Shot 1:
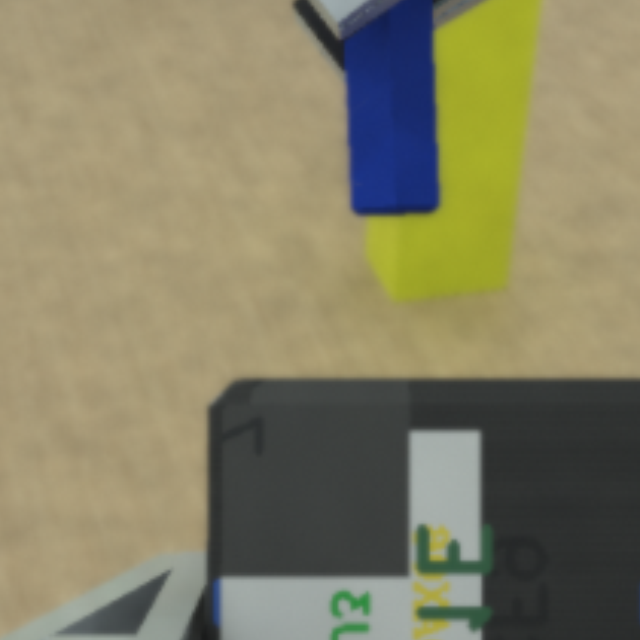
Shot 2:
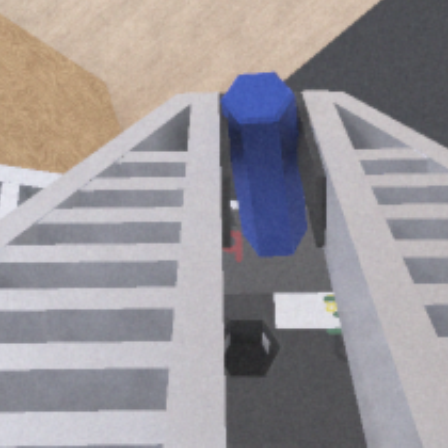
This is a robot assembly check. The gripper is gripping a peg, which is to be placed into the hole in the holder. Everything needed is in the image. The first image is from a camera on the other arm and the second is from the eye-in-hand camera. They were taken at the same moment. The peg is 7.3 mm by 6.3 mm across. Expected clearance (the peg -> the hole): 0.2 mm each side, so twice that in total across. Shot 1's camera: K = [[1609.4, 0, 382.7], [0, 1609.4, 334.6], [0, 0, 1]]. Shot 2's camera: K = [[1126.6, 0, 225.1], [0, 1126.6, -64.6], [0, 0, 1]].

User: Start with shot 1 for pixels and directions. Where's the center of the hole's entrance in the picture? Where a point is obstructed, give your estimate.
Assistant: [501, 383]
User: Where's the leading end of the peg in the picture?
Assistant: [395, 214]
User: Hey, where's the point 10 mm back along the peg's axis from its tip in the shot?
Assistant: [390, 73]
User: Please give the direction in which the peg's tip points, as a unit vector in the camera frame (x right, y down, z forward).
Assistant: [0.04, 1.00, 0.03]
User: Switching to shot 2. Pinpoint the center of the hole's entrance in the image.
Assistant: [247, 345]
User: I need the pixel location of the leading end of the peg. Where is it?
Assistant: [275, 233]
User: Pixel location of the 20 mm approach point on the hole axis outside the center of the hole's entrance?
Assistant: [249, 256]
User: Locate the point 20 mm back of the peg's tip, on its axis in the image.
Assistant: [260, 121]
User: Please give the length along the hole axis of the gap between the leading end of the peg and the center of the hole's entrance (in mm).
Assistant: 12 mm
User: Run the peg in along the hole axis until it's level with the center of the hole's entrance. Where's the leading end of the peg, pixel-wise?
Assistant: [272, 287]
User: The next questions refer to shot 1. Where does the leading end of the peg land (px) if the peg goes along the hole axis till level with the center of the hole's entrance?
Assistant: [395, 385]
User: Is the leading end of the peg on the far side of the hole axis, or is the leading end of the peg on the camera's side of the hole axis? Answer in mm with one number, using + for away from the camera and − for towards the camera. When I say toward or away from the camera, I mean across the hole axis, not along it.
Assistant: +3
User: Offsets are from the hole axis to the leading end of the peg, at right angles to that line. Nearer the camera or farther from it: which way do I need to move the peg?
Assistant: Nearer the camera.
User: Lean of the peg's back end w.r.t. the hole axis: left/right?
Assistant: left
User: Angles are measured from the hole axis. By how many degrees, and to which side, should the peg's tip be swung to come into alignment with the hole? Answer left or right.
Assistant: 2 degrees, left
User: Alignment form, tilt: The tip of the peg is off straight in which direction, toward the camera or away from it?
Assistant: The tip is off straight by 6° away from the camera.
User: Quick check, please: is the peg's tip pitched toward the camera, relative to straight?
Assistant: No
